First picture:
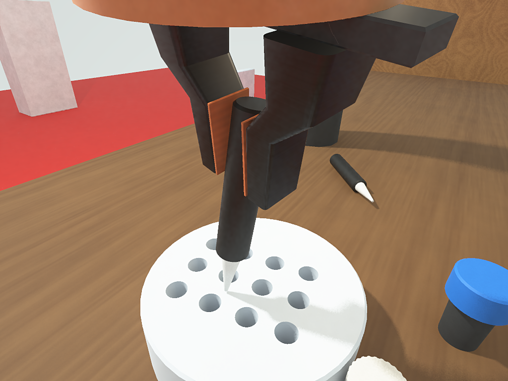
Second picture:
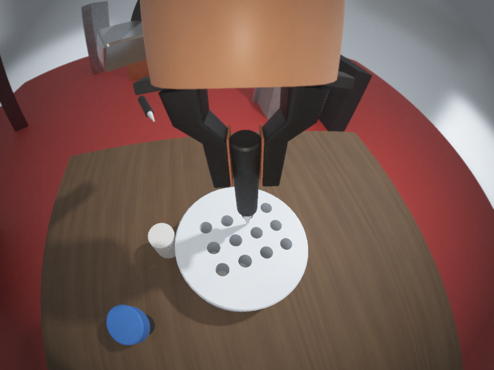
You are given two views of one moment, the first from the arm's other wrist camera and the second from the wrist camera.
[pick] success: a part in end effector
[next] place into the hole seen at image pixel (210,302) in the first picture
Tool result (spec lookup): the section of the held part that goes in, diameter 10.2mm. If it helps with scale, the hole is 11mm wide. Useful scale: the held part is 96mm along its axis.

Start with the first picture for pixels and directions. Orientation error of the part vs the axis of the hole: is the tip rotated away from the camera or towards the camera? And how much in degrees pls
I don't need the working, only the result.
away, 5°

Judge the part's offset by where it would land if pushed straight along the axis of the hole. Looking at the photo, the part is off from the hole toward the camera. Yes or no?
No

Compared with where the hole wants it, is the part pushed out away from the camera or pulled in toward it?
Pushed out

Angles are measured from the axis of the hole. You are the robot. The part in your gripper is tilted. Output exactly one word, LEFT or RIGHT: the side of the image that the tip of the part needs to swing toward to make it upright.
RIGHT

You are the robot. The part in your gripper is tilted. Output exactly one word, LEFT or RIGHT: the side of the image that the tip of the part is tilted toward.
LEFT
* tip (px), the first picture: [226, 289]
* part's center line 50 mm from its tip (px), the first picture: [238, 213]
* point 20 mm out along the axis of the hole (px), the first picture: [208, 272]
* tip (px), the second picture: [247, 223]
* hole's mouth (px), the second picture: [247, 214]
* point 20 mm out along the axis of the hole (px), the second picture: [250, 202]
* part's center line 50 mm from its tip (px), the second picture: [246, 191]
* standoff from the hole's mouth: 1 mm
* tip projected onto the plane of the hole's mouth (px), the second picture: [247, 223]
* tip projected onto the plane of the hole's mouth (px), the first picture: [226, 291]
